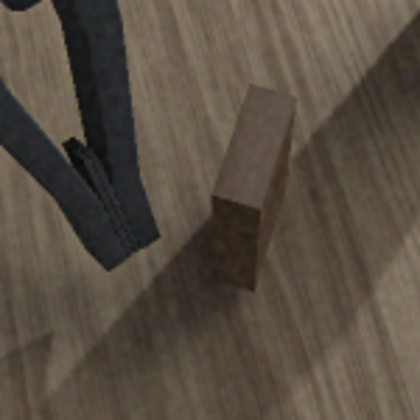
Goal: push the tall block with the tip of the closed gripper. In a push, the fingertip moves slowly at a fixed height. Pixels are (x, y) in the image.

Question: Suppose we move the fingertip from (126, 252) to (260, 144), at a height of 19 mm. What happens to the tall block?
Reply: It slides, and turns clockwise by about 20° (seen from above).
